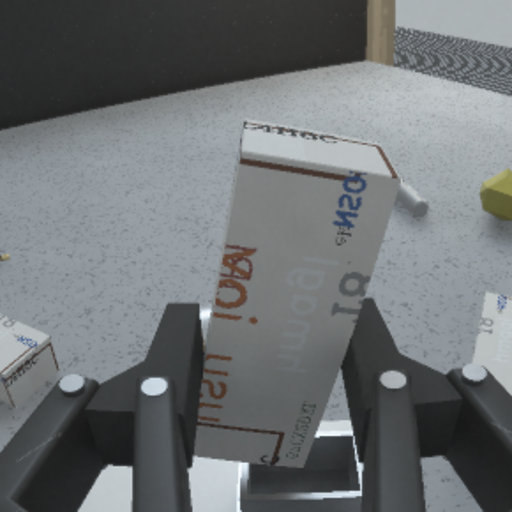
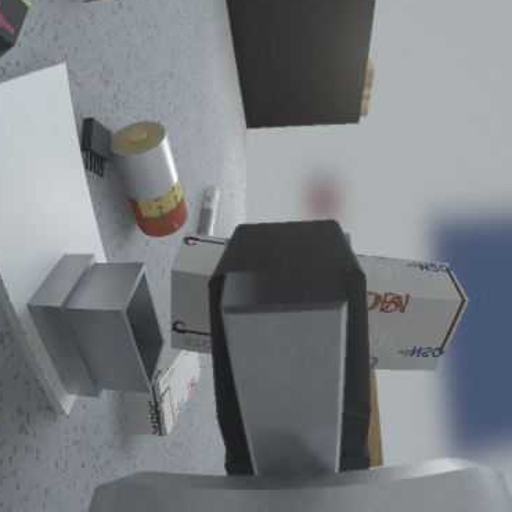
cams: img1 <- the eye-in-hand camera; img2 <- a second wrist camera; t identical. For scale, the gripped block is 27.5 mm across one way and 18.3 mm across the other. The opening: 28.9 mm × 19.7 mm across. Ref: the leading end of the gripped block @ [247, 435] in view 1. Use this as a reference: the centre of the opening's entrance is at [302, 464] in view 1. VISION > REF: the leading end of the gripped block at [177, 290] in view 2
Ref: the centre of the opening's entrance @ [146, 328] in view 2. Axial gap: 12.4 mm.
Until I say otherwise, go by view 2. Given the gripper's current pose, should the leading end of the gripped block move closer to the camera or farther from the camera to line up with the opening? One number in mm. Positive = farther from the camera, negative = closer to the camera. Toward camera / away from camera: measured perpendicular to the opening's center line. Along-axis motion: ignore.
+9
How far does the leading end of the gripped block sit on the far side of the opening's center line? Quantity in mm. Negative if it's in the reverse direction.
-9
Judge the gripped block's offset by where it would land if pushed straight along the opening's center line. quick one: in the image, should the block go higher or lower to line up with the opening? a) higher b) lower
b
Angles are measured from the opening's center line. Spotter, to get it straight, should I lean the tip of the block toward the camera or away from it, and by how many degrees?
Away from the camera, 7°
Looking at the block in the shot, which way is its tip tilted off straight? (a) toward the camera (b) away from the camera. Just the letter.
a
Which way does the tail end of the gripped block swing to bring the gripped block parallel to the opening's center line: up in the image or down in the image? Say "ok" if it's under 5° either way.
Up
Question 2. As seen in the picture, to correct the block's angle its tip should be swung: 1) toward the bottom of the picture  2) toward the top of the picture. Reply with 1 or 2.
1
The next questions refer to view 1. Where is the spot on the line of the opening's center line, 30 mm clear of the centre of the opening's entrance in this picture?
[305, 386]
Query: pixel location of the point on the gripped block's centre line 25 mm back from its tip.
[265, 365]
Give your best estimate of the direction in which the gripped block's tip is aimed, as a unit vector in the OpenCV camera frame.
[-0.18, 0.90, 0.39]
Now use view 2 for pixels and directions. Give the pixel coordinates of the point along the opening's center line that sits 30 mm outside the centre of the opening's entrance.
[245, 328]
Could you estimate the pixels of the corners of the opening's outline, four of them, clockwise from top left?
[144, 270], [163, 341], [150, 384], [125, 311]
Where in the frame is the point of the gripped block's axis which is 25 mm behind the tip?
[266, 303]
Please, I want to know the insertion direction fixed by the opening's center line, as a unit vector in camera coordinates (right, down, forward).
[-1.00, 0.05, 0.00]
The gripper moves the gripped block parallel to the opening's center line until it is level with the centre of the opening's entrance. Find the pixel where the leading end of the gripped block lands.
[135, 290]
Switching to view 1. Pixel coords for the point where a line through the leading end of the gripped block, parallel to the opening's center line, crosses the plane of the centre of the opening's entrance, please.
[249, 464]
